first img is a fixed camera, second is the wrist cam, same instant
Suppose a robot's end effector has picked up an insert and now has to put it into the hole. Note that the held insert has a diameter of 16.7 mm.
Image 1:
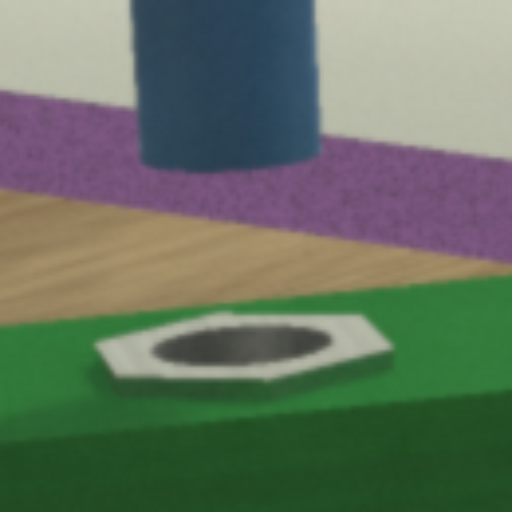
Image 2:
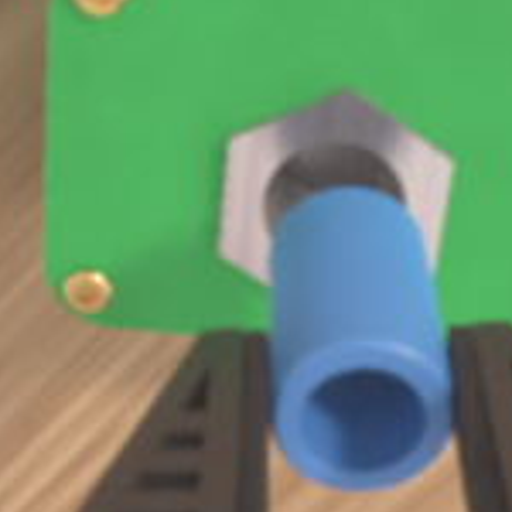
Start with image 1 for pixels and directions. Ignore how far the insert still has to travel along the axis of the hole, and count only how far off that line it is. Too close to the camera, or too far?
Too far.
